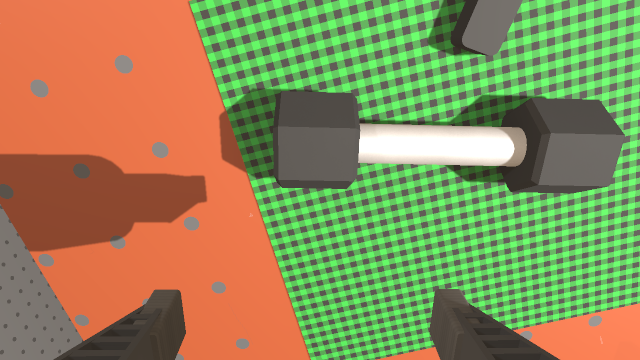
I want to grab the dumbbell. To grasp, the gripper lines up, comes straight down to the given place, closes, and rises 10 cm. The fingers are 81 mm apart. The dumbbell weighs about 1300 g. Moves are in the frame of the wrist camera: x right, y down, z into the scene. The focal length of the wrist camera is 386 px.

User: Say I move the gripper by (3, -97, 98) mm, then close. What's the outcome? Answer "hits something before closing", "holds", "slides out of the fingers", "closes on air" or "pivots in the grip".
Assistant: slides out of the fingers

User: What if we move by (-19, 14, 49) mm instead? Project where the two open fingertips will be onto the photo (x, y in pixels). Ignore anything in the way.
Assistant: (179, 306) and (358, 306)

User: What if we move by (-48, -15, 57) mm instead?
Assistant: (124, 239) and (295, 239)

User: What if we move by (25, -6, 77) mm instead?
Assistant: (284, 250) and (437, 250)

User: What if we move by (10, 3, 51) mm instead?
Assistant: (245, 280) and (421, 279)

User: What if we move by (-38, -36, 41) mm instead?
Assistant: (128, 195) and (317, 196)

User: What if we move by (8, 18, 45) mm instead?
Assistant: (238, 318) and (420, 317)
